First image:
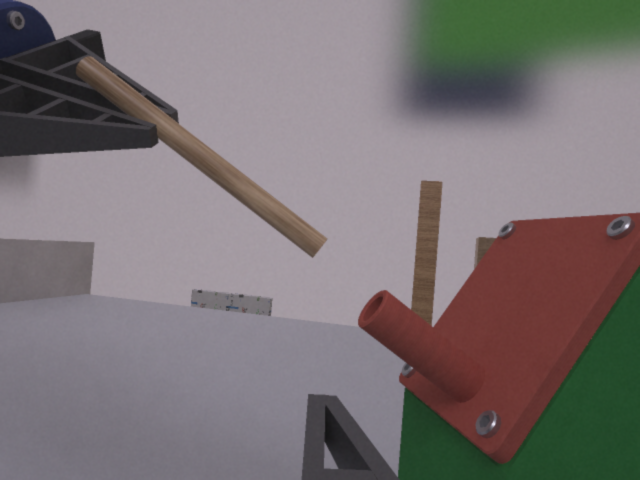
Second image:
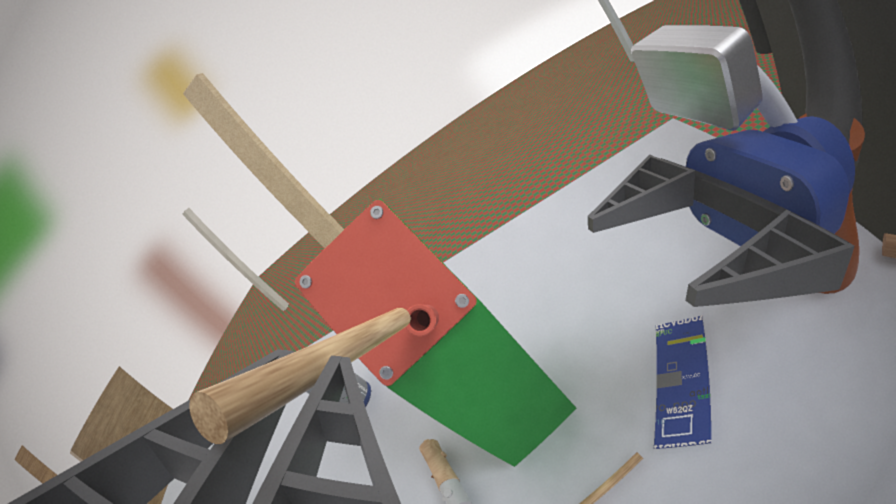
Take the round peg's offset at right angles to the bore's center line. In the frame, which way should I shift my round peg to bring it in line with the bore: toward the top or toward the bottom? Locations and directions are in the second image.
bottom
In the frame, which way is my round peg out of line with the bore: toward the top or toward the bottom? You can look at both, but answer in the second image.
top
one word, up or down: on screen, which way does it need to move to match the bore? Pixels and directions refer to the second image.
down
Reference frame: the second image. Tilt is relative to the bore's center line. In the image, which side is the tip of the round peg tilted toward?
Right
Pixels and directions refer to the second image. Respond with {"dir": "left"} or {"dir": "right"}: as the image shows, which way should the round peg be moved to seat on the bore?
{"dir": "right"}
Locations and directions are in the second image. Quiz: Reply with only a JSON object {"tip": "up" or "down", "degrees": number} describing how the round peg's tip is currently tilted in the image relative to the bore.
{"tip": "up", "degrees": 7.3}
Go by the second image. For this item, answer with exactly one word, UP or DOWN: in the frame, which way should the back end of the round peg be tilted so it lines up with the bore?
UP
